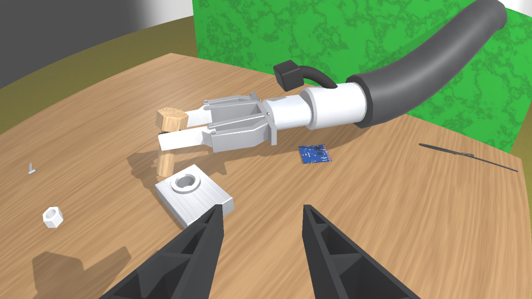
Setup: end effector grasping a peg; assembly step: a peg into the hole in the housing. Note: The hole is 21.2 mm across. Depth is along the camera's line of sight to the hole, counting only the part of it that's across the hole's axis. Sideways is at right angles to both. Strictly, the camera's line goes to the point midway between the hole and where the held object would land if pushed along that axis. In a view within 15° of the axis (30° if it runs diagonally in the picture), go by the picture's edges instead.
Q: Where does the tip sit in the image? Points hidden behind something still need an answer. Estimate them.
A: (164, 172)
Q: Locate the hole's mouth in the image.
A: (185, 180)
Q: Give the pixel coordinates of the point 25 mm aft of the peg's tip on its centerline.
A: (167, 153)
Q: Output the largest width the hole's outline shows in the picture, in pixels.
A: 17 px
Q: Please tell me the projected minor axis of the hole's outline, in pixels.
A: 11 px
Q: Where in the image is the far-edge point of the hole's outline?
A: (183, 175)
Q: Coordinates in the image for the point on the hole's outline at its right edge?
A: (193, 178)
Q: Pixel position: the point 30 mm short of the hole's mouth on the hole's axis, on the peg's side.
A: (180, 161)
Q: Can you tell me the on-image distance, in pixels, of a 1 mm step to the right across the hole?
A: 0.8
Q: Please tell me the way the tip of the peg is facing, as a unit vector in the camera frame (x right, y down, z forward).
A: [-0.27, 0.88, 0.38]
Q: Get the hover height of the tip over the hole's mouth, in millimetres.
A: 19 mm
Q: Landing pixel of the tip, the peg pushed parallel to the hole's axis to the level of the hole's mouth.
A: (168, 184)
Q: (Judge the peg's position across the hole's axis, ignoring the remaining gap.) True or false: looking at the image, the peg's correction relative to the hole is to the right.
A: True
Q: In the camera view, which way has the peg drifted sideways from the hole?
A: To the left
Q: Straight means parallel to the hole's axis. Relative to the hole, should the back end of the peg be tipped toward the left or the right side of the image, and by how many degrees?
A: Toward the left side, 20 degrees
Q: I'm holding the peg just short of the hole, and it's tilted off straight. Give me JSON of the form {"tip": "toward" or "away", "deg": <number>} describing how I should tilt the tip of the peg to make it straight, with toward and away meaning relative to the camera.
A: {"tip": "away", "deg": 5}
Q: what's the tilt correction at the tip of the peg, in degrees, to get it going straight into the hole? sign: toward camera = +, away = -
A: -5°
